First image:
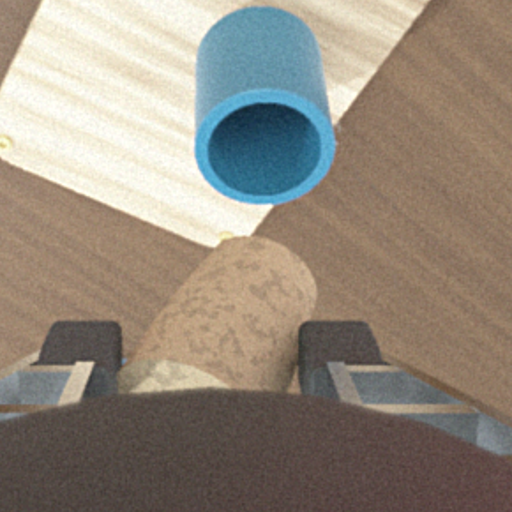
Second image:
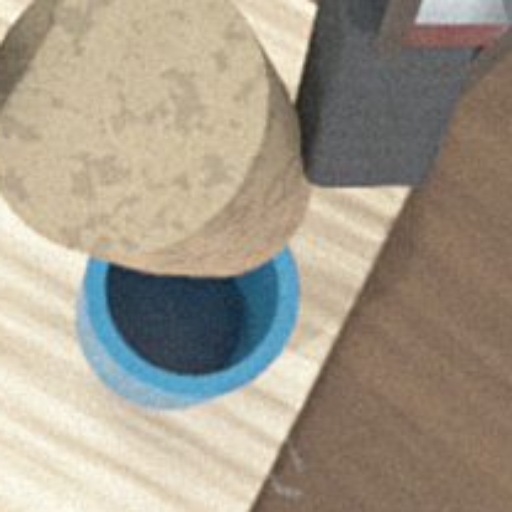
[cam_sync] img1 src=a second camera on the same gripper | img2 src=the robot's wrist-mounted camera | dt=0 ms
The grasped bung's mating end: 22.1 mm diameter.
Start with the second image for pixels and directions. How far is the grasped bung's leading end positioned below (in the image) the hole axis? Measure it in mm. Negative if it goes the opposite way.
-5
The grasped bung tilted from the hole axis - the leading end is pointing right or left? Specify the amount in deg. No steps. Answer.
right, 22°
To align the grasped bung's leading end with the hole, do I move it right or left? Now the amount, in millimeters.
right, 2 mm
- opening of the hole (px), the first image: x=264, y=151
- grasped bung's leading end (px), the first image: x=261, y=281
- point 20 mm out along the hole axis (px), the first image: x=268, y=214
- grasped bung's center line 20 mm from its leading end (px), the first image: x=214, y=367
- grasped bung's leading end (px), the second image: x=217, y=181
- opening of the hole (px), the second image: x=192, y=288
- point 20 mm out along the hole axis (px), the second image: x=212, y=264
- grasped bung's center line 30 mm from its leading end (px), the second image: x=121, y=108
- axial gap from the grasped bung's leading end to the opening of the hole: 43 mm
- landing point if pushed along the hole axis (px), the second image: x=172, y=251
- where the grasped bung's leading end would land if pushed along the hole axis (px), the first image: x=252, y=130
